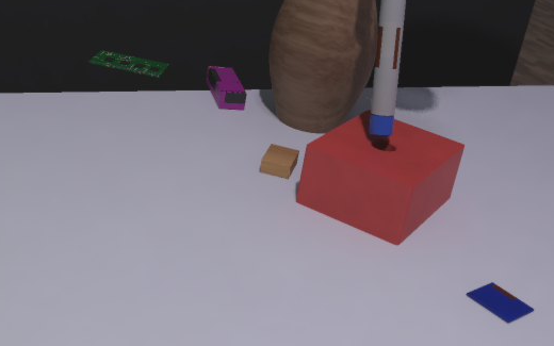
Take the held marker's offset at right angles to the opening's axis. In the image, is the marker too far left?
Yes
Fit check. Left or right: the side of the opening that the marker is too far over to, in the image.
Left
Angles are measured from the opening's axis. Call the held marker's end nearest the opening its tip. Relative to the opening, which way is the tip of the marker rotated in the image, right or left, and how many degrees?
Right, 8 degrees
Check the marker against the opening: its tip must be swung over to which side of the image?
Left
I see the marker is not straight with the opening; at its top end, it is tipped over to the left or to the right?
It is tipped to the left.
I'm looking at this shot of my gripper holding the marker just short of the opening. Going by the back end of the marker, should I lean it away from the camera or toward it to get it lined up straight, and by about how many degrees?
Toward the camera, 11°
